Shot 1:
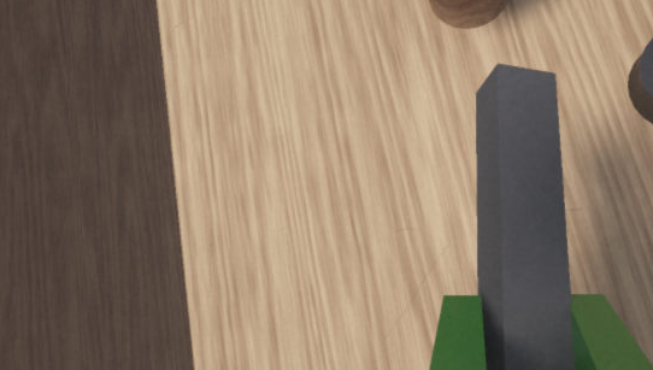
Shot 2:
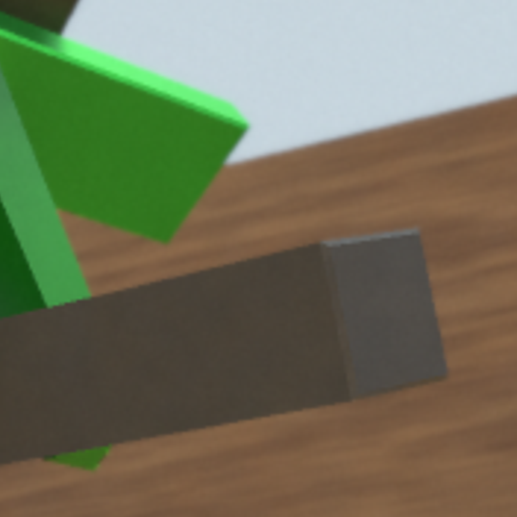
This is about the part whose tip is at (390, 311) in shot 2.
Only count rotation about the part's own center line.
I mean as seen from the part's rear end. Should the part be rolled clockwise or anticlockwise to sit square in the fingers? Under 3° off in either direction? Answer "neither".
Anticlockwise
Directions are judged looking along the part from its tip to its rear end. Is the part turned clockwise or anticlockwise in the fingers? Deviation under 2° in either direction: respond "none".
Anticlockwise
